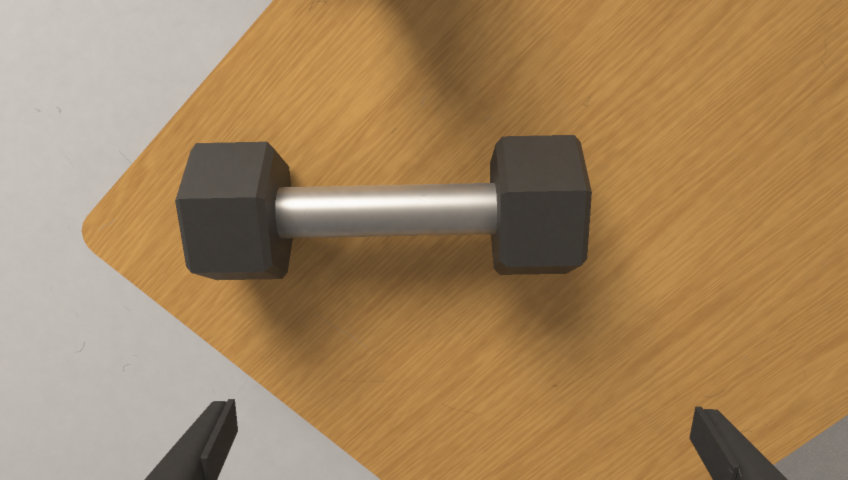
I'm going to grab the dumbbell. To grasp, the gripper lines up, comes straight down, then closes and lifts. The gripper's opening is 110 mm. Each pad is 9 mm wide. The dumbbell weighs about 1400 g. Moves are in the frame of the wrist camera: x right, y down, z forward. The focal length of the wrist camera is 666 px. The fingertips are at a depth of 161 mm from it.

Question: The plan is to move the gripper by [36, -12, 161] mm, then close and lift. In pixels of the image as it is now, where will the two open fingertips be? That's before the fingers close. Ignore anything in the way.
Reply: [404, 301] and [631, 305]

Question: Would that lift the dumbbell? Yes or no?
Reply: No

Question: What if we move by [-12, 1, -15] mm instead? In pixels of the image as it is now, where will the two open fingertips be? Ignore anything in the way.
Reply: [164, 437] and [664, 446]

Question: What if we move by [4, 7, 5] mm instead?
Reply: [259, 436] and [699, 443]

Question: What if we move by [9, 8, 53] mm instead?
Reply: [310, 395] and [653, 401]

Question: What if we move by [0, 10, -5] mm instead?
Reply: [231, 463] and [700, 471]
